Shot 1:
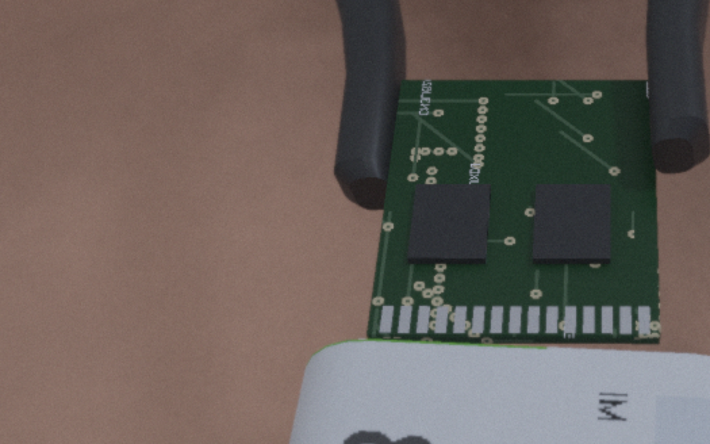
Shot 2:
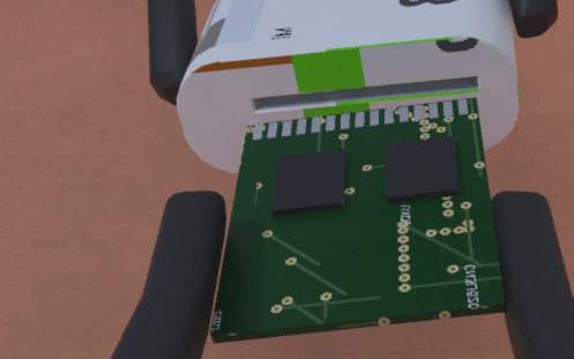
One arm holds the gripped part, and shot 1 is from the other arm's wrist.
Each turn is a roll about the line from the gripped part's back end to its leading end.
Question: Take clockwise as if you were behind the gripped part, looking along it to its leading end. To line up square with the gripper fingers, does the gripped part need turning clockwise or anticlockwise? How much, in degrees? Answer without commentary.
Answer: 9° clockwise
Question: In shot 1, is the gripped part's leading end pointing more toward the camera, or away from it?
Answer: Toward
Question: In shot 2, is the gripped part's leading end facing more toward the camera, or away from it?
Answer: Away
